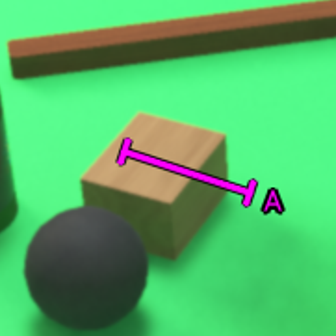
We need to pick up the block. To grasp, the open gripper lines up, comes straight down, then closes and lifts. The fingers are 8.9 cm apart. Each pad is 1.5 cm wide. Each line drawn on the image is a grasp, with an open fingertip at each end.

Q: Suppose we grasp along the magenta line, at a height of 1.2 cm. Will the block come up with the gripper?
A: Yes
